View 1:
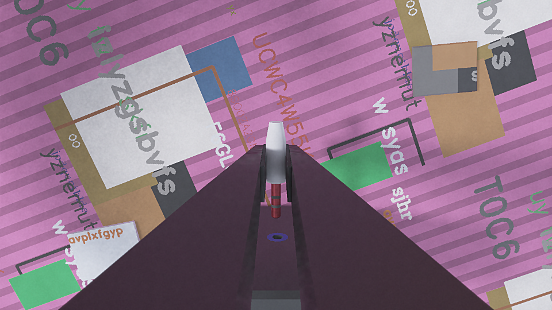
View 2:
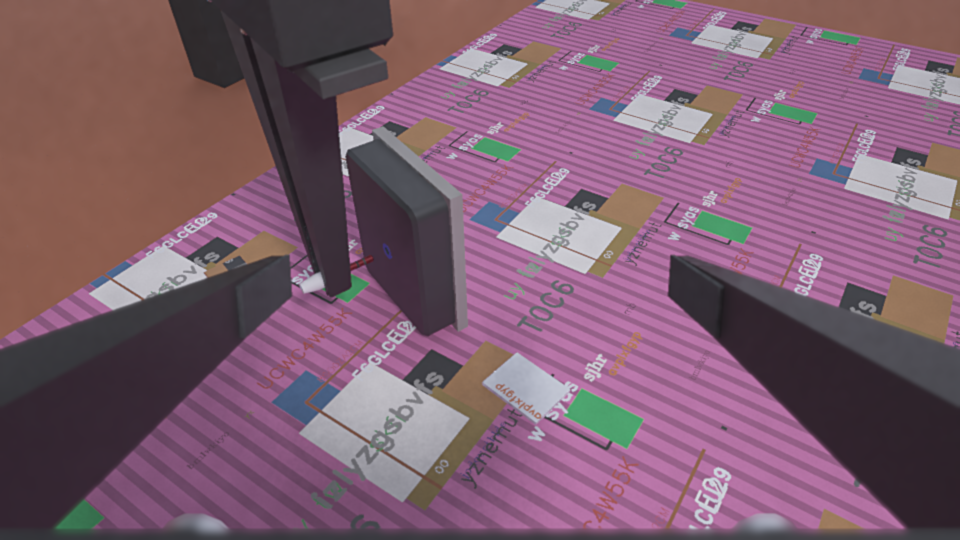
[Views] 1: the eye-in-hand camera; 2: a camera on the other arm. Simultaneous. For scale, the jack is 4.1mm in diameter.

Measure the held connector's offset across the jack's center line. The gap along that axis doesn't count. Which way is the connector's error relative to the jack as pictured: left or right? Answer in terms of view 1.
Left

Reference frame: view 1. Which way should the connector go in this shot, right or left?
It should go right.

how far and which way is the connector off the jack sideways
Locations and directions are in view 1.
0.6 mm left
